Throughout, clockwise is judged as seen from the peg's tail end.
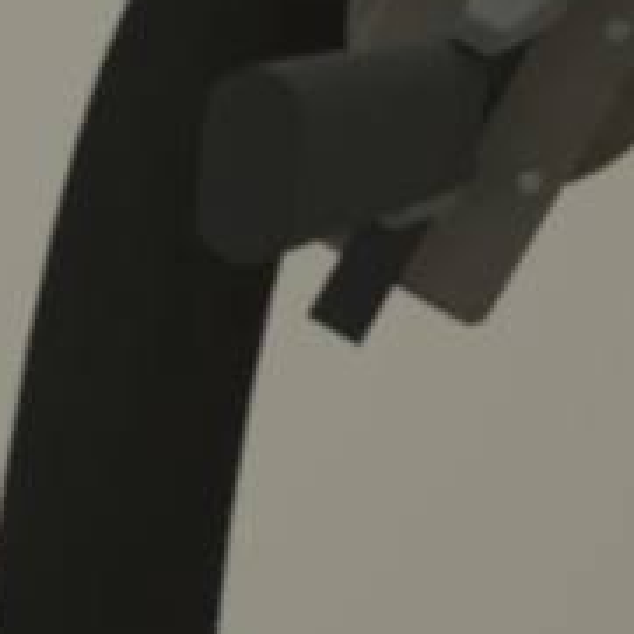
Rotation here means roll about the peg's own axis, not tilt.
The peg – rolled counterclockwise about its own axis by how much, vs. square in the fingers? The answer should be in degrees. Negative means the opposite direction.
-23
